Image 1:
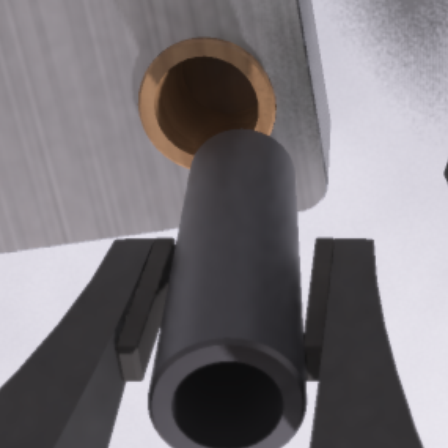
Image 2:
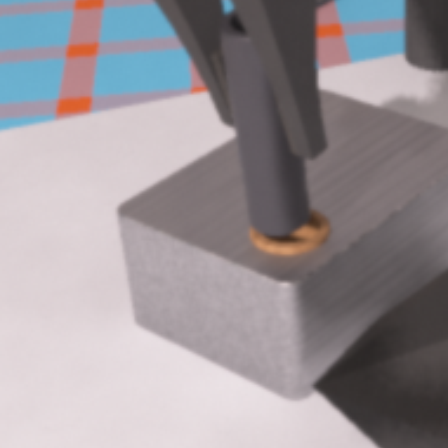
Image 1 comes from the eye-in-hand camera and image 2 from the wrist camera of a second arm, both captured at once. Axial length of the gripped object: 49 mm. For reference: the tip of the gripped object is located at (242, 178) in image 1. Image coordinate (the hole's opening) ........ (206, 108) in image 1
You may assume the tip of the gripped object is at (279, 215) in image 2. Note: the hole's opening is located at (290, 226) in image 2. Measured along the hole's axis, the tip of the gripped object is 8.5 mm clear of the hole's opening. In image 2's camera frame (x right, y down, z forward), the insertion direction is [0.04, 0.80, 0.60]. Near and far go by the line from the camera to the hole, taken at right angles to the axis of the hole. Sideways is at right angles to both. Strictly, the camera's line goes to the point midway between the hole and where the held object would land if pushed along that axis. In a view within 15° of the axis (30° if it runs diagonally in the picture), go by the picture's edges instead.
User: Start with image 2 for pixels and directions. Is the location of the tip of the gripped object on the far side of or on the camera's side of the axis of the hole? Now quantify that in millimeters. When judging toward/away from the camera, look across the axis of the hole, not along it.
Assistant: 9 mm to the camera's side
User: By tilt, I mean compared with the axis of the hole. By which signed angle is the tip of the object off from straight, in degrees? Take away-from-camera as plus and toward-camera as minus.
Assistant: +7°
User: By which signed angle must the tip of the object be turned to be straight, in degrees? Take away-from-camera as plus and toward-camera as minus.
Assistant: -7°
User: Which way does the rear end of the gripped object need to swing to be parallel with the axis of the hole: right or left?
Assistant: right
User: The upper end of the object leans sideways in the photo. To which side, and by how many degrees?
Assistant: Left, 2°
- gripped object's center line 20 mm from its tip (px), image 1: (238, 250)
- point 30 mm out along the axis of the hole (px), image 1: (170, 176)
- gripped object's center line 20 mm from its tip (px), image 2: (269, 142)
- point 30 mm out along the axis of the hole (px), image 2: (281, 110)
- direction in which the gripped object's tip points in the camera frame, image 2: [0.08, 0.72, 0.69]
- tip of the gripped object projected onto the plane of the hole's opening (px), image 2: (281, 247)
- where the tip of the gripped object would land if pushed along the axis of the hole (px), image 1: (248, 159)
